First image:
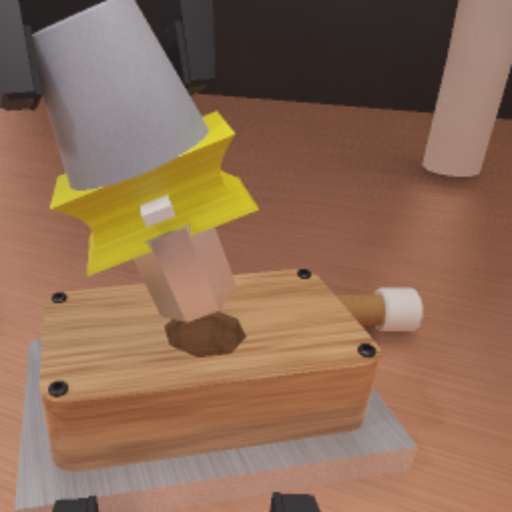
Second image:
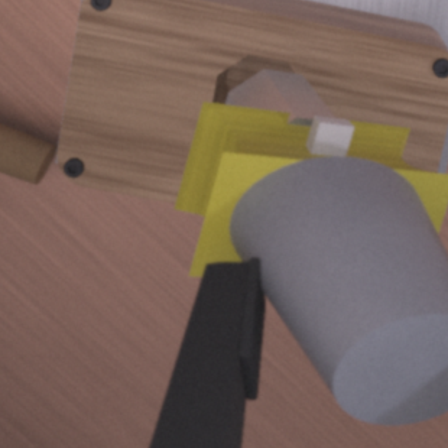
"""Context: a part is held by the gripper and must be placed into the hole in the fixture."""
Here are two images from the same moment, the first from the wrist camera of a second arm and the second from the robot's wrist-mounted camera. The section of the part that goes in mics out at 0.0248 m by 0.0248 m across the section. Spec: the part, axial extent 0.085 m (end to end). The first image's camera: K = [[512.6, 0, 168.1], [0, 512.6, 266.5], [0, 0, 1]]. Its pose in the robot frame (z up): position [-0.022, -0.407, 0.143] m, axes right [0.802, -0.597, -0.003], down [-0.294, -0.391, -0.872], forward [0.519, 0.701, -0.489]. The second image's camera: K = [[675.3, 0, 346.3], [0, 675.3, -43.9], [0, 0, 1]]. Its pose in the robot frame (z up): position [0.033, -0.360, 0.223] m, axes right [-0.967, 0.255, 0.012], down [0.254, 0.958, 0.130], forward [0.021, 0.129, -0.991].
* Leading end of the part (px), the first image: [197, 295]
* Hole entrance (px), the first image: [204, 331]
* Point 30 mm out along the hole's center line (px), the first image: [207, 252]
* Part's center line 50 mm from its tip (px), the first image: [135, 150]
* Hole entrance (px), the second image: [259, 102]
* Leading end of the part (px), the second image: [269, 115]
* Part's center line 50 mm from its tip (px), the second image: [335, 228]
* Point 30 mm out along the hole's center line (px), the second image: [244, 145]
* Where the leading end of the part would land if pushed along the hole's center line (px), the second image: [275, 93]
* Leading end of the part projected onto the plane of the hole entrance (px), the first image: [195, 338]
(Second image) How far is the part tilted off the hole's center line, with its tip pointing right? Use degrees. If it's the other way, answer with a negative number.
-21
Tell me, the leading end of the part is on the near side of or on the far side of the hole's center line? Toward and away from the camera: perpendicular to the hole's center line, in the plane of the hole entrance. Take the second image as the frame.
Near side
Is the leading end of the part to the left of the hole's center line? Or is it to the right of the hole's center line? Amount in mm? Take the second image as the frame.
Right, 3.5 mm
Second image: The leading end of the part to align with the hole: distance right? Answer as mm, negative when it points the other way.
-3.5
